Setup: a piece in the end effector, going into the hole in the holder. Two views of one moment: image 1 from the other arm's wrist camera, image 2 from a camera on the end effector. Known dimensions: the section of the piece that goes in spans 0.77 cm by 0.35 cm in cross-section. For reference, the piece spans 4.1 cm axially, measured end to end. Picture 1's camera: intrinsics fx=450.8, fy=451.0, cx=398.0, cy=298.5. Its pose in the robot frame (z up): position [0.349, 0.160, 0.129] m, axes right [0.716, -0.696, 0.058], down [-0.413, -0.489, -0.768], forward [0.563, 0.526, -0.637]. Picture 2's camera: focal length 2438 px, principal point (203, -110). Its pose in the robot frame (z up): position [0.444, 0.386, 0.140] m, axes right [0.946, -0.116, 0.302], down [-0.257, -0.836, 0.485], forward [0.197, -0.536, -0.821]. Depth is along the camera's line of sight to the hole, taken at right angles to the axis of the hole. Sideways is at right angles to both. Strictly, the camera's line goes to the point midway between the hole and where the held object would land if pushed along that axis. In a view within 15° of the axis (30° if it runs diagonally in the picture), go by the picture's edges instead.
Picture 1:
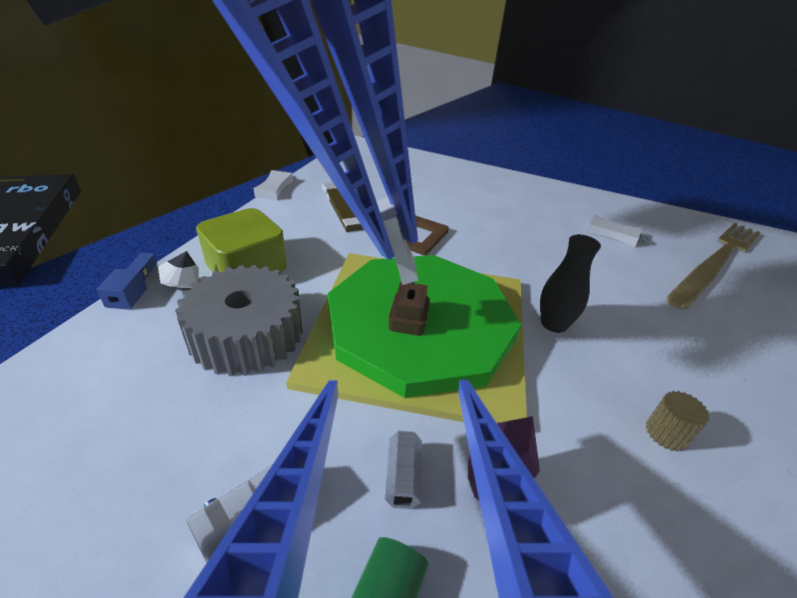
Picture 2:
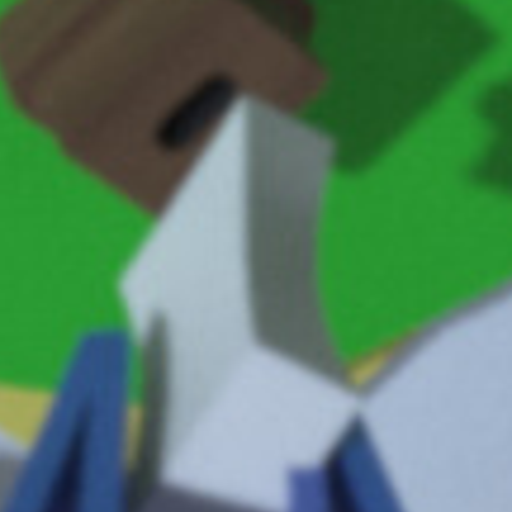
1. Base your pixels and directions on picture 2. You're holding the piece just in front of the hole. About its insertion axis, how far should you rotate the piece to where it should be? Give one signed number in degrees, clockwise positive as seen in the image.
+16°
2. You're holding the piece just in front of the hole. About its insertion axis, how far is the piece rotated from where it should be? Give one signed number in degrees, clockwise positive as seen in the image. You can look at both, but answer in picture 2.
-16°
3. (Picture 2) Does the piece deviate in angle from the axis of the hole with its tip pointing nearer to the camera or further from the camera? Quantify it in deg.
16 degrees further
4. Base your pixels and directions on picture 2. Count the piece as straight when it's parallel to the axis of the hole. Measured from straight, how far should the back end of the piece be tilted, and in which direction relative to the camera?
16°, away from the camera
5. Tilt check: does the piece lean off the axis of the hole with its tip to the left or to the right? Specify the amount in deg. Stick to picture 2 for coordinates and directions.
12 degrees right
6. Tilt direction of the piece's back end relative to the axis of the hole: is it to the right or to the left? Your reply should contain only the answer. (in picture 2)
left
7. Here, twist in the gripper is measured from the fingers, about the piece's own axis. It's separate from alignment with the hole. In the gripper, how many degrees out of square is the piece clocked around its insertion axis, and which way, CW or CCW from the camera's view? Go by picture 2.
31° CW
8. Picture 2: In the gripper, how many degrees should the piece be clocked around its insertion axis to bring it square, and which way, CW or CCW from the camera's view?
31° CCW
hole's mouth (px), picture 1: (411, 294)
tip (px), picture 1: (412, 282)
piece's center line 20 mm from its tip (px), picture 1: (400, 249)
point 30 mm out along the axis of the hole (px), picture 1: (416, 241)
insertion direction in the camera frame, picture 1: [-0.06, 0.77, 0.64]
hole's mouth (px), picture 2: (196, 113)
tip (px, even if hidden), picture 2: (225, 167)
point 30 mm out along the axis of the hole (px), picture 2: (329, 361)
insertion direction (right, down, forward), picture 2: [-0.30, -0.48, 0.82]
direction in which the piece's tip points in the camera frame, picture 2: [0.00, -0.35, 0.94]
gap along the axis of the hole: 7.3 mm
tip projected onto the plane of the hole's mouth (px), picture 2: (196, 113)
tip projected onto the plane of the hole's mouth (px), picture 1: (411, 294)
